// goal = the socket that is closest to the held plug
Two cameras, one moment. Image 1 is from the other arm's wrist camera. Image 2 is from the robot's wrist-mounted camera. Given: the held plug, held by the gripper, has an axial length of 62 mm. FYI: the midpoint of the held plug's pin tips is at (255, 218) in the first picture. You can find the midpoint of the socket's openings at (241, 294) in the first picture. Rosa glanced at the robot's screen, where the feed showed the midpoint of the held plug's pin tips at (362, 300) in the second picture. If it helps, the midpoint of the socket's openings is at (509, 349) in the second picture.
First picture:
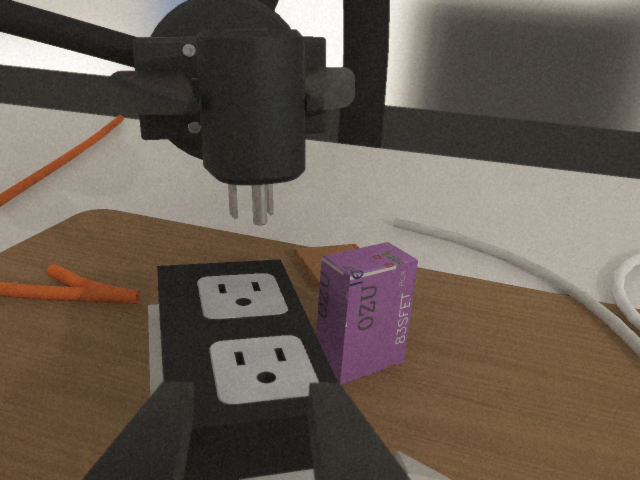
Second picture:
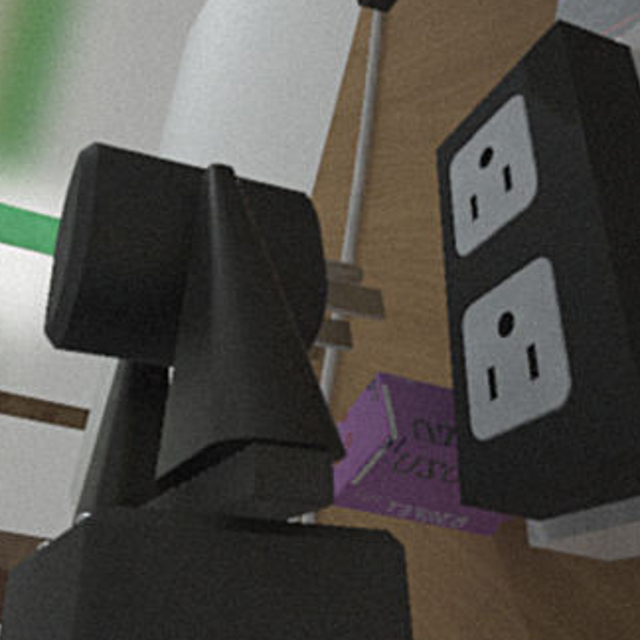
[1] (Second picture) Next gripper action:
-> Tilt the held plug's back end 3.4° up in the image and 5.1° farther from the camera, pivoting on its tip. Roll it 6.2° clockwise, as seen from its back end. Move the held plug 2.2 mm down in the image and 5.8 mm closer to the camera. Then guide it straight in.
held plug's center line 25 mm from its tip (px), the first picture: (252, 146)
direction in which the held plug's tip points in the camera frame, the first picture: [0.00, 0.95, 0.32]
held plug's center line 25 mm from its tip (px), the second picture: (250, 278)
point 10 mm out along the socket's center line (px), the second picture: (467, 338)
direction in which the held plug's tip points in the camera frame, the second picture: [0.93, 0.19, 0.30]
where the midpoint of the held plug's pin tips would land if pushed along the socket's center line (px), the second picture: (495, 335)
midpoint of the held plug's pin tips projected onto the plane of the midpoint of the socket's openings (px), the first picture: (253, 299)
